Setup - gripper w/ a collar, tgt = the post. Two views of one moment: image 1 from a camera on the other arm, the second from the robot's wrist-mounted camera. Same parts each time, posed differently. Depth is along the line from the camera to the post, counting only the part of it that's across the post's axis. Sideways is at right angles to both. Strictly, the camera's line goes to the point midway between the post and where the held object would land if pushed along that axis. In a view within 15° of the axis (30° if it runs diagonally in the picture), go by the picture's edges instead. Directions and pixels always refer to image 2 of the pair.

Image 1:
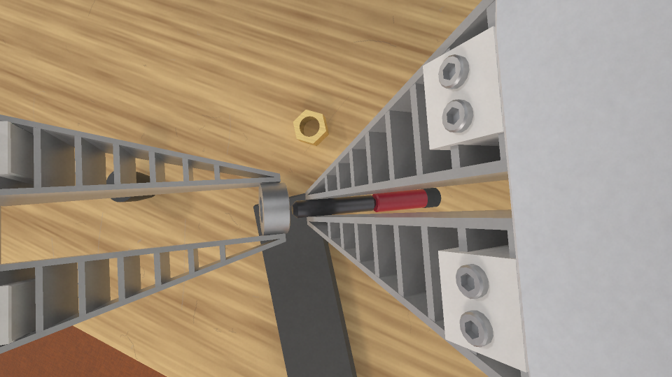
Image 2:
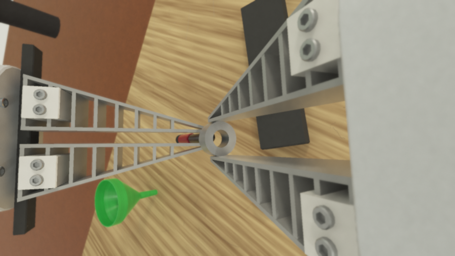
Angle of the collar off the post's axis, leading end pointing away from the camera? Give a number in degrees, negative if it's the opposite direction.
0
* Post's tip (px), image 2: [211, 137]
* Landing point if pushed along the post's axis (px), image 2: [212, 138]

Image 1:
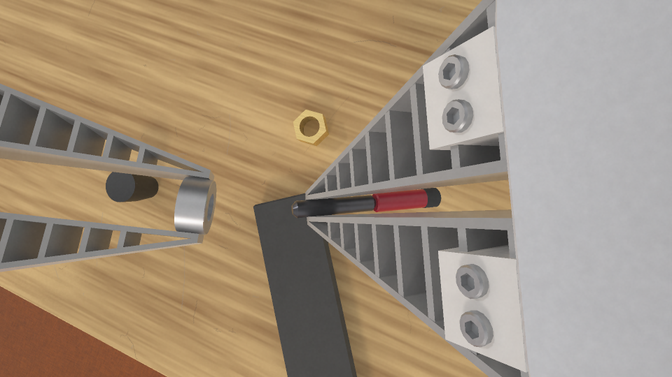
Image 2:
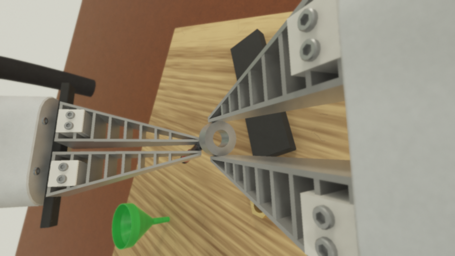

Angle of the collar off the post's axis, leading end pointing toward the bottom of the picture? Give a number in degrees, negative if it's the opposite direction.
-12
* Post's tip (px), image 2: [202, 144]
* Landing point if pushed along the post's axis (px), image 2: [201, 149]

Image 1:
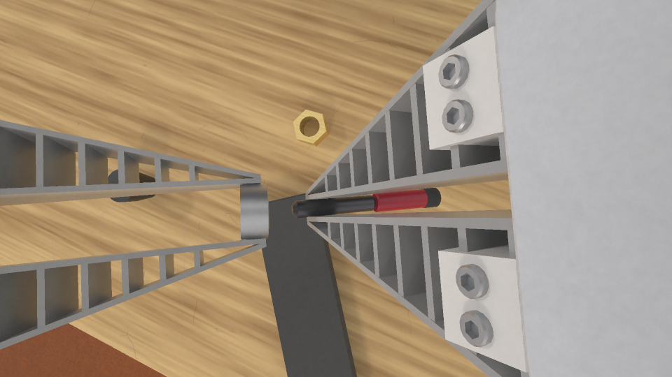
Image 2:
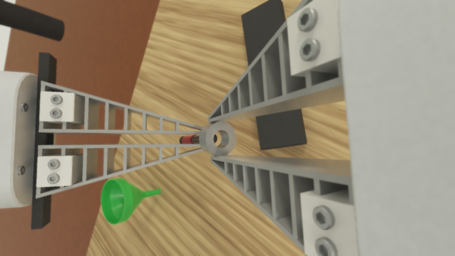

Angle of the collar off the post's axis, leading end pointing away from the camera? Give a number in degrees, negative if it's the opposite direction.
-2
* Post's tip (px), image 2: [213, 138]
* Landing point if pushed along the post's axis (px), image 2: [207, 139]

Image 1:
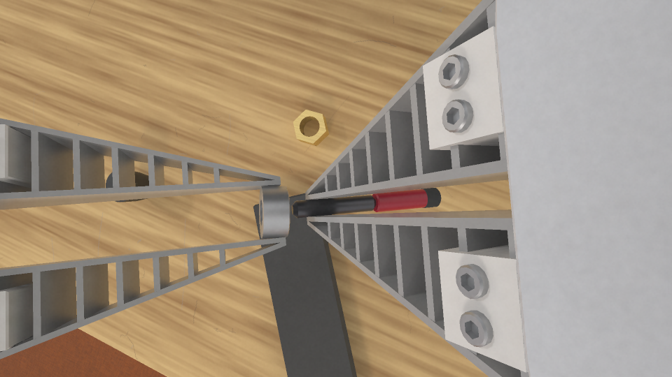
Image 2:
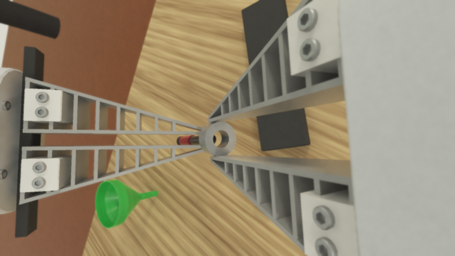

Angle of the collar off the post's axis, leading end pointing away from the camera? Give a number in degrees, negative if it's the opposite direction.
0
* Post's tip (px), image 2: [212, 139]
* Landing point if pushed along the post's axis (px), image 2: [212, 138]

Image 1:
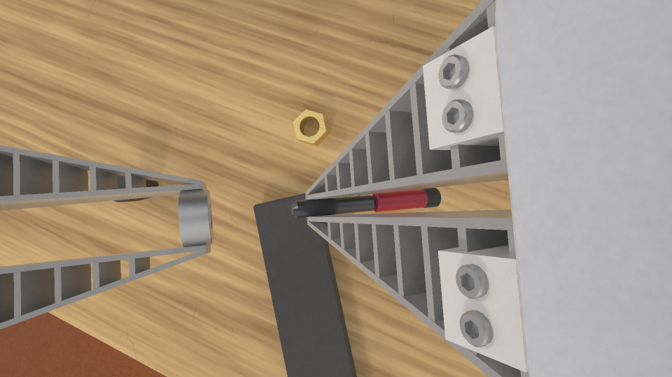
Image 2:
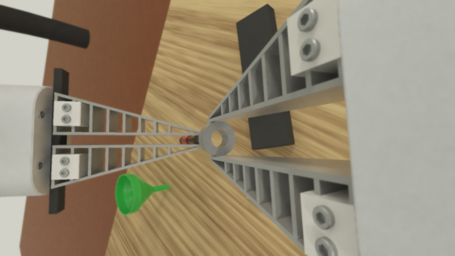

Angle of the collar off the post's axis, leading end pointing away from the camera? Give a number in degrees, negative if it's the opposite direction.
0
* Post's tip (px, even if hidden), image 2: [201, 139]
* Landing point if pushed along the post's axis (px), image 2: [201, 139]

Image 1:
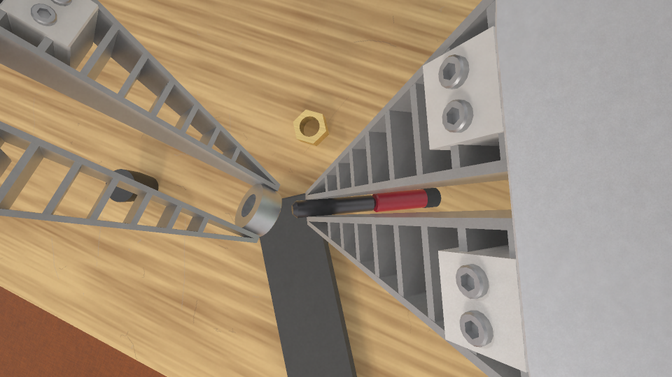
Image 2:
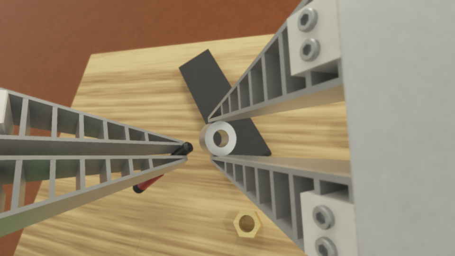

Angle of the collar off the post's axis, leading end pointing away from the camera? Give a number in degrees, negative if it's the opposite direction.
33
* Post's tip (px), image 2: [190, 145]
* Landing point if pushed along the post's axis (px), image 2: [205, 145]
